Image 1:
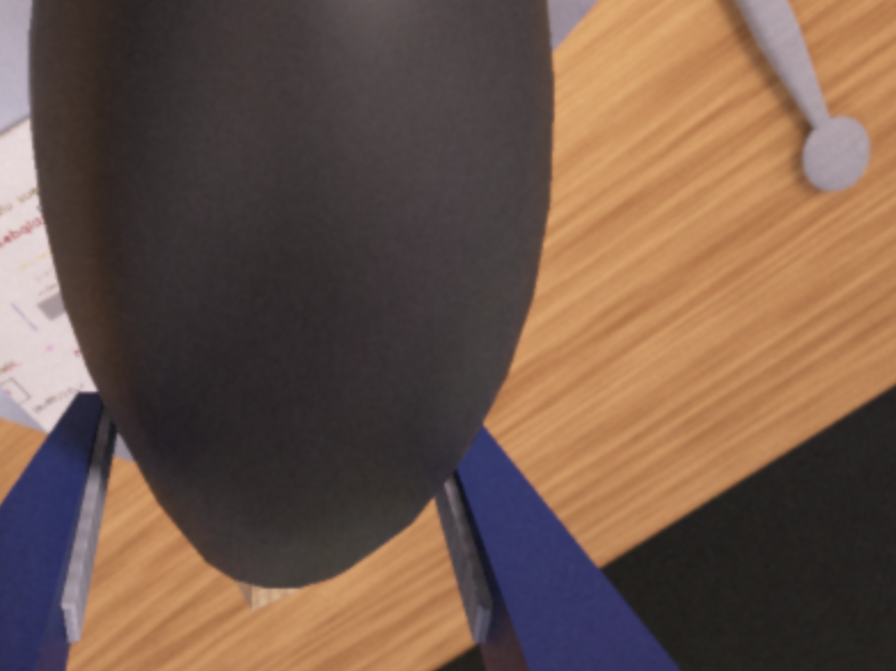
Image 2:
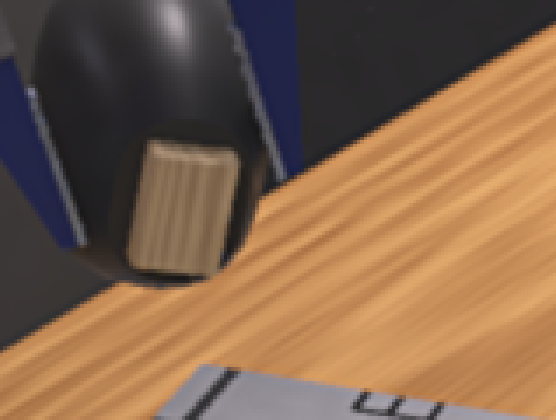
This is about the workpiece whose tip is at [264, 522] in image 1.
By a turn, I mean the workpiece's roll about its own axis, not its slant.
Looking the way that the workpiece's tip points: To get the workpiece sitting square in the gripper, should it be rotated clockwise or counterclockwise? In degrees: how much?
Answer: Clockwise, 27 degrees
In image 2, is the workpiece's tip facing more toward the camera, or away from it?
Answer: Toward
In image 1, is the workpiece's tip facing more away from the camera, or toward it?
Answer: Away
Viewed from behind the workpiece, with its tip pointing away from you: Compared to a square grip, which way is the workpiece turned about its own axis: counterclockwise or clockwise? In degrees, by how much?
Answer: Counterclockwise, 27 degrees
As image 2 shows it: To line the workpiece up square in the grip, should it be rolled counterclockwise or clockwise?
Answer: Counterclockwise
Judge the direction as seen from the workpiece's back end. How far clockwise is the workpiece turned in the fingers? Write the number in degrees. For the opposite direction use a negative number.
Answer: -27
